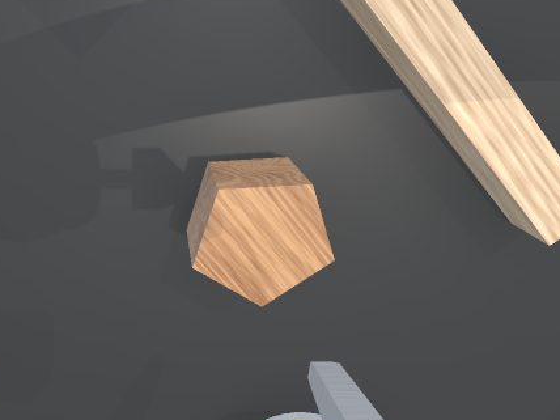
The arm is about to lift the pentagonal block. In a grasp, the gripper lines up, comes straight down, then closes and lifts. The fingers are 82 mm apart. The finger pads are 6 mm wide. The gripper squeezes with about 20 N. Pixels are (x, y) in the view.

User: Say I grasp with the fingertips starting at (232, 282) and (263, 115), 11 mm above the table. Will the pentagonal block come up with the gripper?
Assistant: Yes
